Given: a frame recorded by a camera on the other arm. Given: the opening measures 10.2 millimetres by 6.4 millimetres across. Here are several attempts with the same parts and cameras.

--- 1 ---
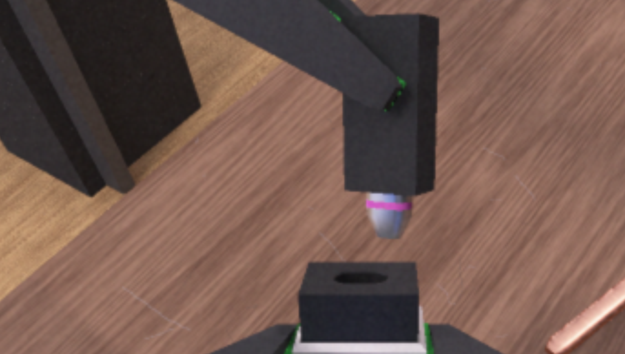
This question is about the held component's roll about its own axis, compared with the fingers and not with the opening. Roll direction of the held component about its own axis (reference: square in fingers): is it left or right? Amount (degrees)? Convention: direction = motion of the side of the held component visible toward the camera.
left, 7°

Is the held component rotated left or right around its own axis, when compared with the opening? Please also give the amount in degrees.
left, 26°

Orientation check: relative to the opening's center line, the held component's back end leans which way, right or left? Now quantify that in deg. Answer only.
0°

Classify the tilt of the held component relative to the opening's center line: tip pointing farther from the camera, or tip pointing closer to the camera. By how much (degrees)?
closer, 5°

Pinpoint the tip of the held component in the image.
(389, 237)

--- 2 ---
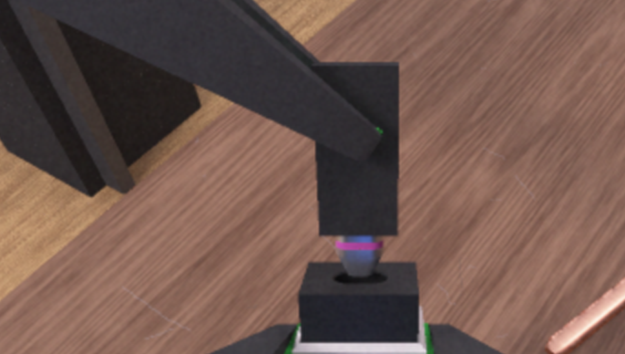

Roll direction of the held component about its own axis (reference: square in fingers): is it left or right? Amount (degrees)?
0°

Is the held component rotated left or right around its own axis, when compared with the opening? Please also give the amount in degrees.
0°

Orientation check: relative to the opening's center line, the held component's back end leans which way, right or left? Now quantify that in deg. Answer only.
0°

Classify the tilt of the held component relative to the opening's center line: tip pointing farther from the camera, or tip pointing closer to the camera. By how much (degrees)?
0°

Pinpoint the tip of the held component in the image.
(360, 273)

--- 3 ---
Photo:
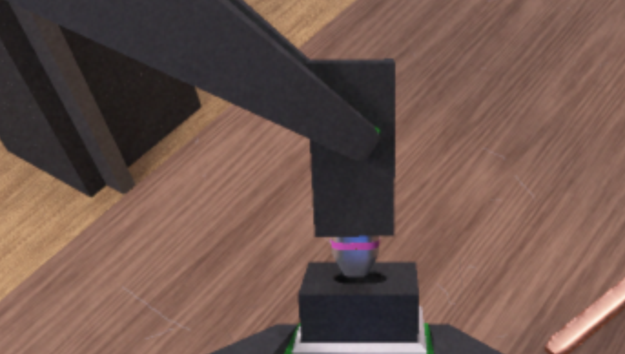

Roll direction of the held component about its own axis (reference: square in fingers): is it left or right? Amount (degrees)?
left, 3°

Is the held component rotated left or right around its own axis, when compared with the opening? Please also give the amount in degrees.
right, 2°

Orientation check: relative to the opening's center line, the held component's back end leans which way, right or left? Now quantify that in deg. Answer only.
0°

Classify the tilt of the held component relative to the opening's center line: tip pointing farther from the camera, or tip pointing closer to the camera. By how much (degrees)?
farther, 1°

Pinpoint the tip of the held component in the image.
(356, 273)

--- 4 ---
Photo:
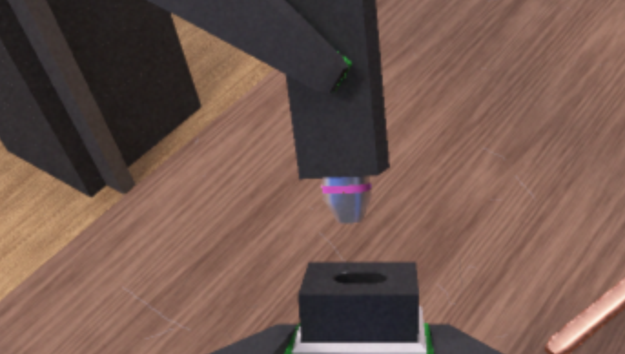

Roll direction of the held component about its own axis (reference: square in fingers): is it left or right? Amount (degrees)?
0°

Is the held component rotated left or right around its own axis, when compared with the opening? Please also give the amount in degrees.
left, 14°

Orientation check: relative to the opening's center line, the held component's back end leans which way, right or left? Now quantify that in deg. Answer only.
left, 5°

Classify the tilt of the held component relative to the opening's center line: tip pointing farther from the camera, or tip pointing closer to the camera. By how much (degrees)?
closer, 4°

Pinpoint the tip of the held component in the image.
(350, 221)

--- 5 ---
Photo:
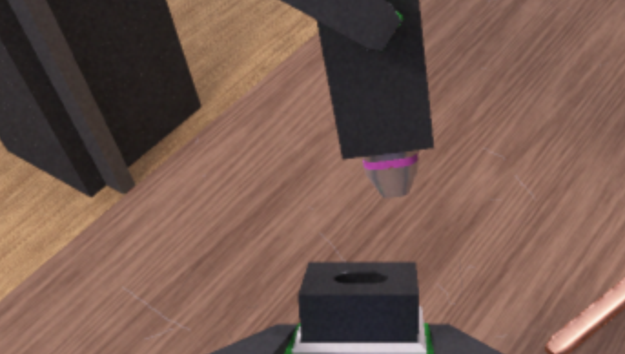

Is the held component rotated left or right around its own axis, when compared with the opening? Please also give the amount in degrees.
left, 2°

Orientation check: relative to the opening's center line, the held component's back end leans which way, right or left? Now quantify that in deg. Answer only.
left, 8°

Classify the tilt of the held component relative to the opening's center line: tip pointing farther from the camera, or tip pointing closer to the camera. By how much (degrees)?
farther, 11°

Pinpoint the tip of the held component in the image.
(395, 193)

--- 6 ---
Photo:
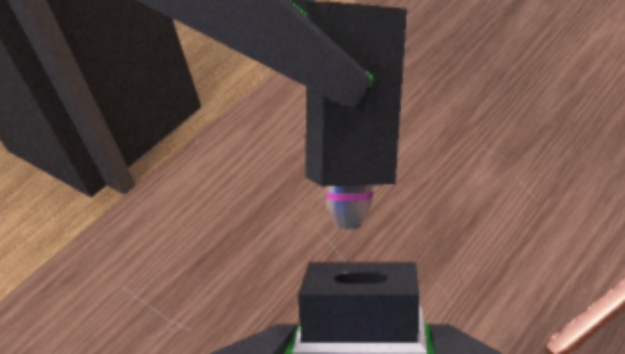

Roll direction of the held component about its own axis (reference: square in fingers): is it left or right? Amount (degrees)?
right, 32°

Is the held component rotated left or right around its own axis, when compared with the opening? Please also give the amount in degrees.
right, 26°

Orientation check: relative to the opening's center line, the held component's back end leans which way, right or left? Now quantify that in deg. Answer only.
right, 4°

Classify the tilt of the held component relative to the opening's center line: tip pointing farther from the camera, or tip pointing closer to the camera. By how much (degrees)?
closer, 2°

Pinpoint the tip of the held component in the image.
(348, 227)

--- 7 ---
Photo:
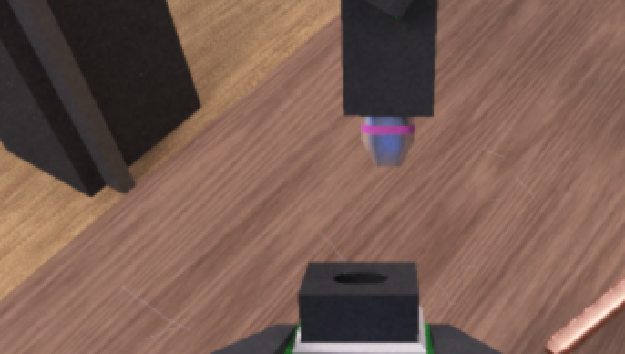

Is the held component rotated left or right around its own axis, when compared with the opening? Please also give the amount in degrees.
0°

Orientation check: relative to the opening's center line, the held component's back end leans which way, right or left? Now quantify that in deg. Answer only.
right, 1°

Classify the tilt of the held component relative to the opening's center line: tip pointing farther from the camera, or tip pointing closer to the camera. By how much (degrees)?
farther, 2°

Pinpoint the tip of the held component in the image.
(388, 165)

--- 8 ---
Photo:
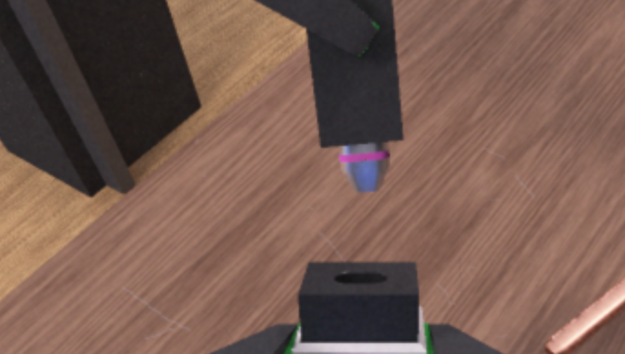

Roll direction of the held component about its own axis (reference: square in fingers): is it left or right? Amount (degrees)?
0°

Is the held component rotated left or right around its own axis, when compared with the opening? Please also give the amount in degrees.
0°

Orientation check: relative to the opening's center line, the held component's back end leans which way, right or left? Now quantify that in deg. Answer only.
left, 5°

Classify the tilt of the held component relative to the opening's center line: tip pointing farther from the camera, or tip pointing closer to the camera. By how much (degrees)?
closer, 4°

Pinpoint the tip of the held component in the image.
(367, 190)
